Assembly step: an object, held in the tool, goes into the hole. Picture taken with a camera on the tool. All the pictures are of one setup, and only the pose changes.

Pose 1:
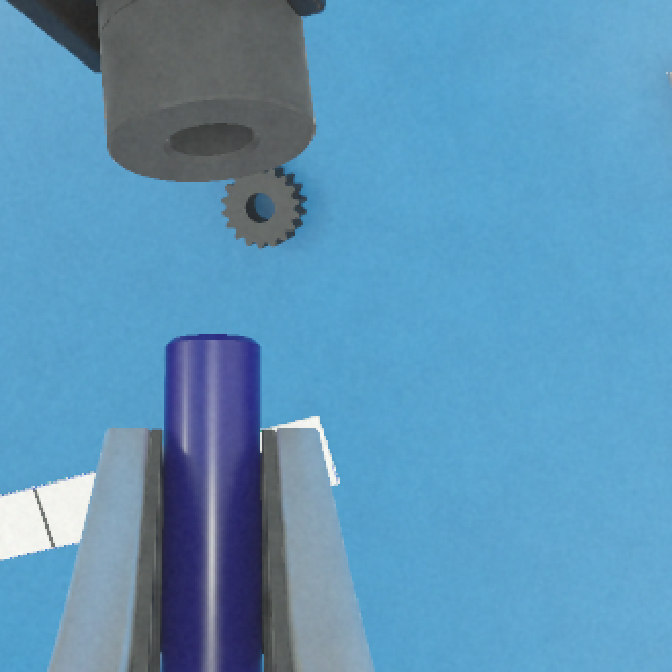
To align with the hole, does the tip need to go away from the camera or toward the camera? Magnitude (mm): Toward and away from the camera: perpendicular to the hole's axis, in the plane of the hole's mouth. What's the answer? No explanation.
12 mm away
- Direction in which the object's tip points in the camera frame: [0.00, -0.97, 0.25]

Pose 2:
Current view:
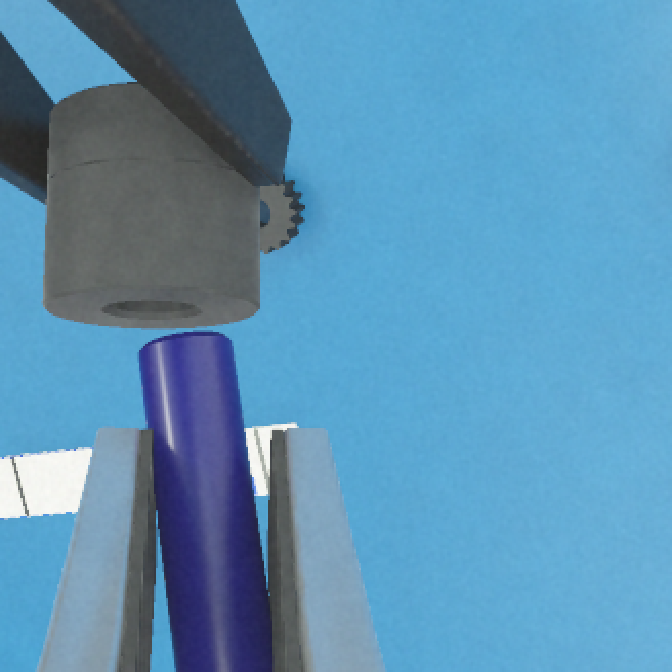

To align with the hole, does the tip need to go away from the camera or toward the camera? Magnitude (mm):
13 mm away
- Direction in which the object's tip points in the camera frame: [-0.14, -0.94, 0.32]

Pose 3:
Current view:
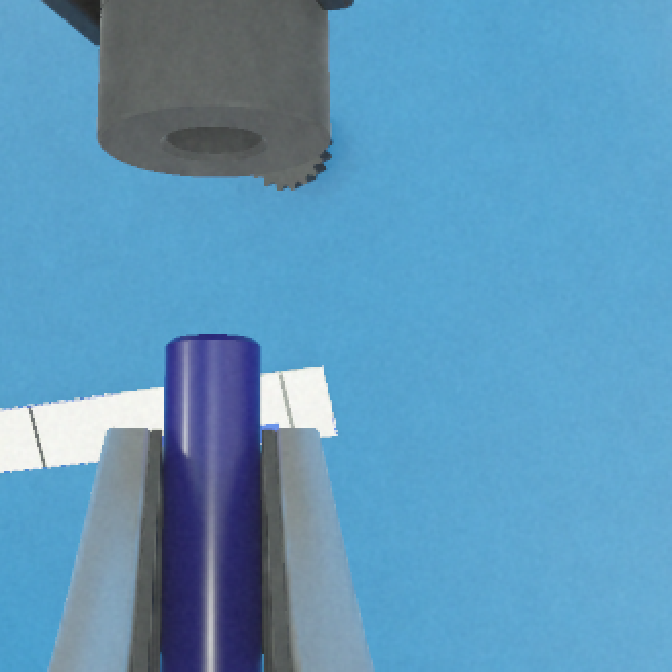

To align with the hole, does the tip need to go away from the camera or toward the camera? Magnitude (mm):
0 mm
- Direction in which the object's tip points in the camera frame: [0.00, -0.97, 0.25]

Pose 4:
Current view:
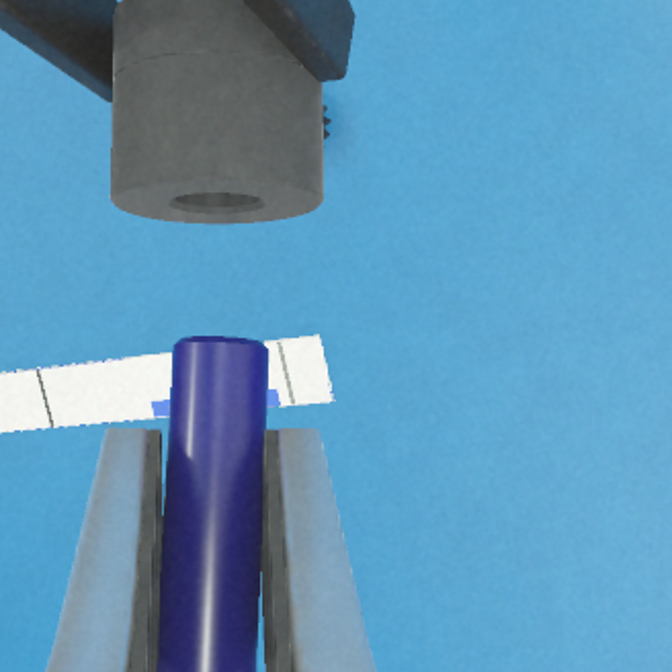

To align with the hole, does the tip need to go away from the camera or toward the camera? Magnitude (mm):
15 mm away
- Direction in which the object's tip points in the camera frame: [0.05, -0.98, 0.21]

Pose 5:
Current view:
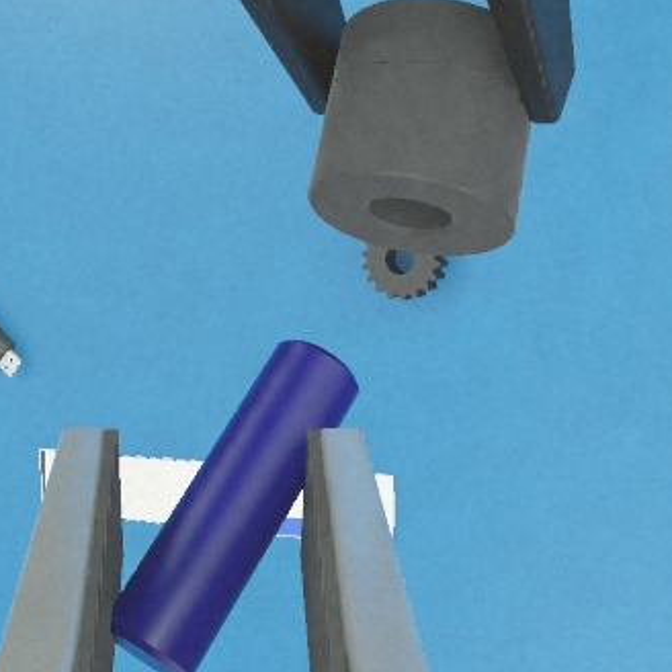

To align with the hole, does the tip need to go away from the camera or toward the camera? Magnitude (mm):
12 mm away
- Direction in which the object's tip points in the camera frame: [0.51, -0.75, 0.41]

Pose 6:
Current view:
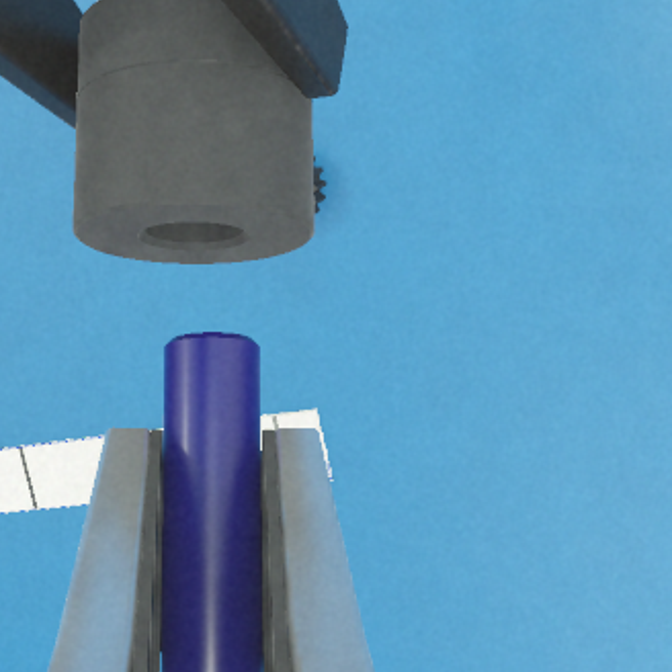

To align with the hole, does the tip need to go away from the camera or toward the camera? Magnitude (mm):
3 mm toward
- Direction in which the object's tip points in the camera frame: [-0.01, -0.96, 0.29]

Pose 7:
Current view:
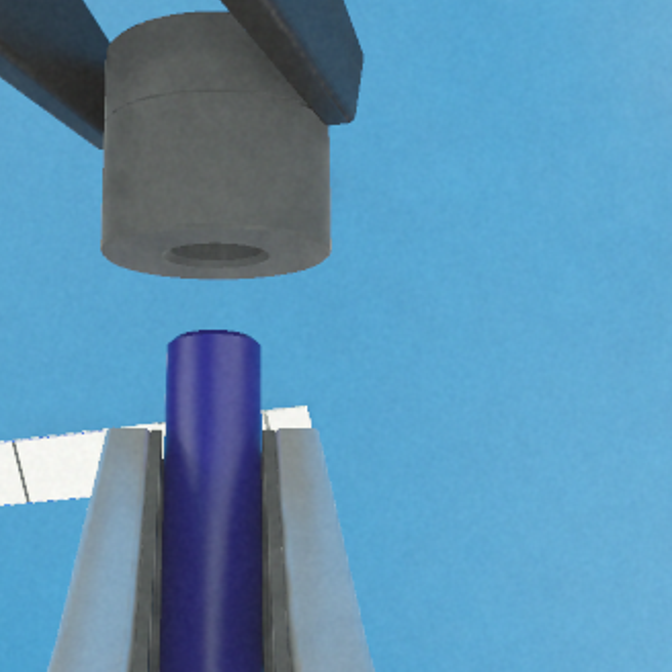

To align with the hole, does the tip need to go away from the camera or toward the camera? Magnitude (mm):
3 mm away
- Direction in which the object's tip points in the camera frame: [0.00, -0.93, 0.37]

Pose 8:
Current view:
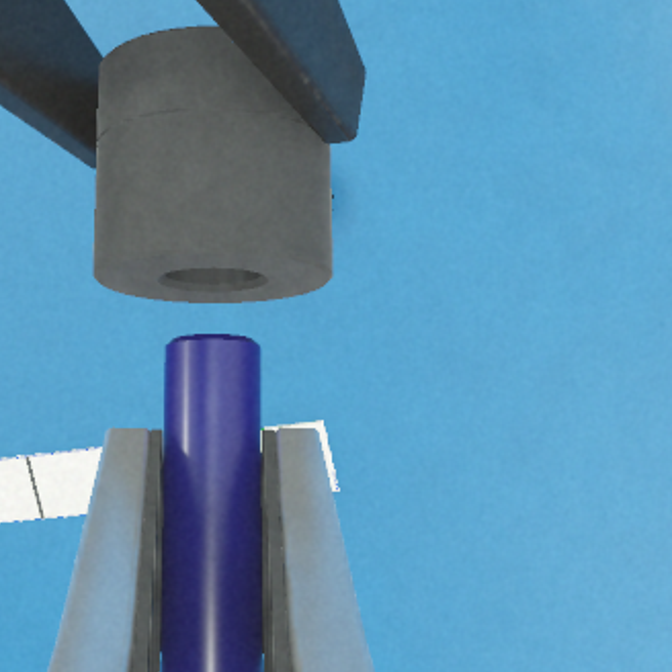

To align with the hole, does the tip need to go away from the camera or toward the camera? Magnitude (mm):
0 mm
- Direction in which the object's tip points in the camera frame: [0.00, -0.97, 0.26]
